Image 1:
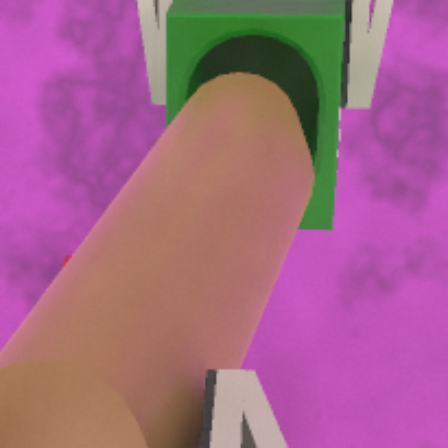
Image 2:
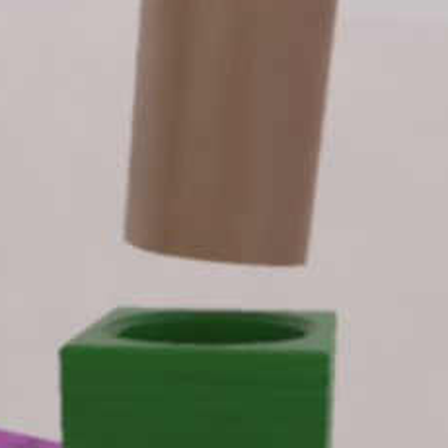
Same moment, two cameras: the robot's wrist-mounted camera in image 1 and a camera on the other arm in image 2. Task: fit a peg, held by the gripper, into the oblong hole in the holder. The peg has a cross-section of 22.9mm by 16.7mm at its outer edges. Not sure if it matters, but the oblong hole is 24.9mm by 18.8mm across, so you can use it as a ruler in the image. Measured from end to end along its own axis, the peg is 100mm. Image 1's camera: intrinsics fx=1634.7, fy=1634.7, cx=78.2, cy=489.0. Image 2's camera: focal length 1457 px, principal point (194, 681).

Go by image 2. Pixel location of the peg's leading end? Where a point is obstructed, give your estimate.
(213, 250)
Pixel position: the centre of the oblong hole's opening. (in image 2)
(210, 326)
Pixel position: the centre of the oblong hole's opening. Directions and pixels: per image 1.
(250, 125)
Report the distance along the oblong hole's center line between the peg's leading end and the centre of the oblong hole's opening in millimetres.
7.0 mm
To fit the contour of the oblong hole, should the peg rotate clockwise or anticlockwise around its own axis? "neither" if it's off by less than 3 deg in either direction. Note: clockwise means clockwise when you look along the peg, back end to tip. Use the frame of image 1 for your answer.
Clockwise
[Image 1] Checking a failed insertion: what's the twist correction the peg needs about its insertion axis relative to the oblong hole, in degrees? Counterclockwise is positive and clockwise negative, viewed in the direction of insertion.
-21°
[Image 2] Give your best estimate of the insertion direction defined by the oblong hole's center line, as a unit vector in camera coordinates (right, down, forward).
[-0.01, 0.93, 0.36]
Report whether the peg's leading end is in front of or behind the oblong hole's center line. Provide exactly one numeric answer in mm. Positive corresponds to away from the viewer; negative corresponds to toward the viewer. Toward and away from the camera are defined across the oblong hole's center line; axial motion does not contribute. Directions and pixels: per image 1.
2.1
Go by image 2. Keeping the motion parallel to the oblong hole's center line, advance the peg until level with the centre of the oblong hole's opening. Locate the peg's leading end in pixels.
(212, 323)
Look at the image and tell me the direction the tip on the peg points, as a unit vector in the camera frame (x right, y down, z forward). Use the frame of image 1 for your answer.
[0.25, -0.46, 0.86]
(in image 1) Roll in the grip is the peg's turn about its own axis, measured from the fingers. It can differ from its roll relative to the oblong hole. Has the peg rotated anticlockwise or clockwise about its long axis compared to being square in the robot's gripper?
Anticlockwise
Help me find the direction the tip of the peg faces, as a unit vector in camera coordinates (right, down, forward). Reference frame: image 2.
[-0.09, 0.93, 0.37]
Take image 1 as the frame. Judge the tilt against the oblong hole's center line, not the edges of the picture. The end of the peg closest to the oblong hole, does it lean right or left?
It leans right.
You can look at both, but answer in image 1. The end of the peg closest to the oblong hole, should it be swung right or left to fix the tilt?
It should be swung left.
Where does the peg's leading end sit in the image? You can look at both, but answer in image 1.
(247, 154)
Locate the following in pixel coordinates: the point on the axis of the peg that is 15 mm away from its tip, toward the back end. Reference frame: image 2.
(228, 87)
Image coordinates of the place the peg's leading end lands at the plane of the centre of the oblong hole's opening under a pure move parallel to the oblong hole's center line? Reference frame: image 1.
(250, 140)
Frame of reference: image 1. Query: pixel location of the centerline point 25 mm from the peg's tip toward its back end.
(215, 210)
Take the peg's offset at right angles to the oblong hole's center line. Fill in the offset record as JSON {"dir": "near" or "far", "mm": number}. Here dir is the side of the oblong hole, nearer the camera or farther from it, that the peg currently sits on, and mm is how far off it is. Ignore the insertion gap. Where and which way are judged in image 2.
{"dir": "far", "mm": 2.1}
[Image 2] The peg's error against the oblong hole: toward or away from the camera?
Away
